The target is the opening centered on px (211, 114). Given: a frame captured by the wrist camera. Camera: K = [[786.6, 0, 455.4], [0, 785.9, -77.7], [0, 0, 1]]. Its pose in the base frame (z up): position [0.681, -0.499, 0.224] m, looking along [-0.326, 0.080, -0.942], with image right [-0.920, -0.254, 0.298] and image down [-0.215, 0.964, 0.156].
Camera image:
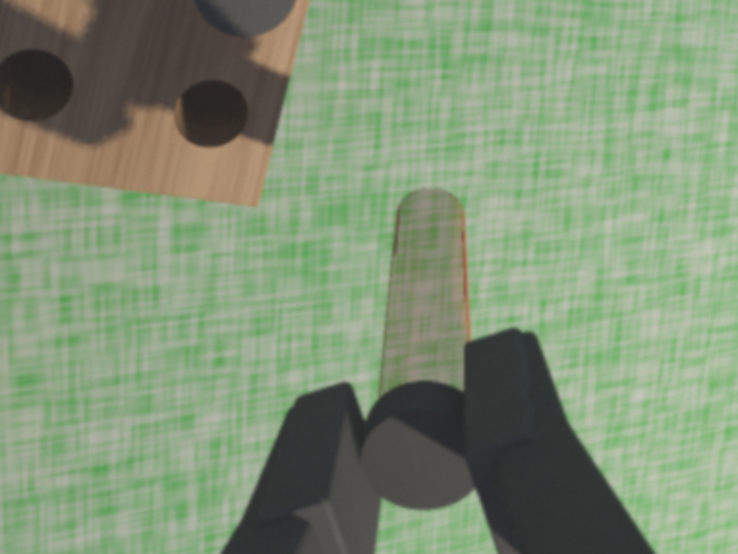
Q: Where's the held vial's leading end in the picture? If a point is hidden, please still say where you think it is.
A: (430, 216)
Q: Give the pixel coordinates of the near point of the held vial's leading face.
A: (426, 188)
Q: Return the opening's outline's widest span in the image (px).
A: 75
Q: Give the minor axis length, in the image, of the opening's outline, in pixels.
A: 67
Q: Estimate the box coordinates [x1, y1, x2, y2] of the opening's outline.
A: [174, 79, 248, 147]
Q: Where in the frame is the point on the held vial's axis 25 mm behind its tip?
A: (428, 297)
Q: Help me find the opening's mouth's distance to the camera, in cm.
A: 18.7 cm
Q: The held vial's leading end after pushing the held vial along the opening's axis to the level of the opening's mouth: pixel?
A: (415, 178)
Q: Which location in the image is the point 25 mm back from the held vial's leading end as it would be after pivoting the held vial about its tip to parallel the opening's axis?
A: (457, 283)
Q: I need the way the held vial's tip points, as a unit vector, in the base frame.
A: [-0.25, -0.15, -0.96]
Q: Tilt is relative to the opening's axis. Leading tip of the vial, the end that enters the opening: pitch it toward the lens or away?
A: Away
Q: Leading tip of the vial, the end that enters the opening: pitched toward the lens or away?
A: Toward the lens
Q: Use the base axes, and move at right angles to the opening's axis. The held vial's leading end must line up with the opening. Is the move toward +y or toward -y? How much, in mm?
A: 7.7 mm -y
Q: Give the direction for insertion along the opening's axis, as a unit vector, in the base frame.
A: [-0.07, 0.00, -1.00]
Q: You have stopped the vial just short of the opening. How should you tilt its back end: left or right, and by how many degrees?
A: Right, 13.0°
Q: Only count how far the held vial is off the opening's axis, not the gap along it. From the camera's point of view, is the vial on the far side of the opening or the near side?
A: The far side
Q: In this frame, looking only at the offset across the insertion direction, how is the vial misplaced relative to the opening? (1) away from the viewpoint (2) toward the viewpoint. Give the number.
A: 1
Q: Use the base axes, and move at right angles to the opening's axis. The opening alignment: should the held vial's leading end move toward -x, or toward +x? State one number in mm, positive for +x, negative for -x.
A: 49.1
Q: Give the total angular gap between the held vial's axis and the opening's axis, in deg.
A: 13.7
